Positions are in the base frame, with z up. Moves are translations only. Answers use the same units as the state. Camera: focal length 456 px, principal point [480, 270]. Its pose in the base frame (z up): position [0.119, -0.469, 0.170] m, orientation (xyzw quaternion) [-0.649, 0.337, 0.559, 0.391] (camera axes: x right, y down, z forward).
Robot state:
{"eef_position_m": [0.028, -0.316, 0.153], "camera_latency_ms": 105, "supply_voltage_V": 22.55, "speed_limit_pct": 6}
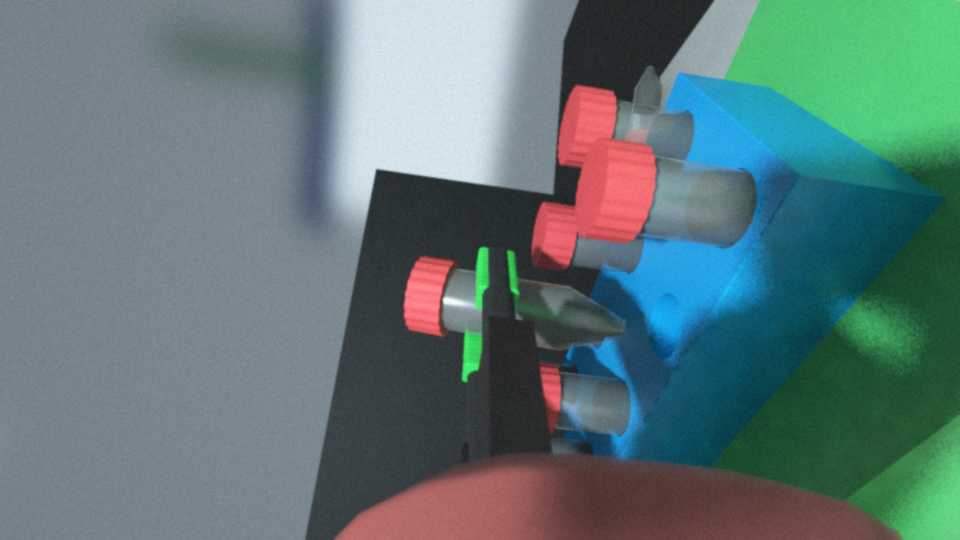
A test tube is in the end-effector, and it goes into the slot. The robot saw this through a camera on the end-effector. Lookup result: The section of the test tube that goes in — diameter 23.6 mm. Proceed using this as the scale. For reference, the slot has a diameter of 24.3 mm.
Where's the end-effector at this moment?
[0.028, -0.316, 0.153]

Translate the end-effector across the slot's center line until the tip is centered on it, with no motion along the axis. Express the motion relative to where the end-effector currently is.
[0.000, 0.005, 0.000]

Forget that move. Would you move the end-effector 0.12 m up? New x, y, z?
[0.028, -0.316, 0.273]
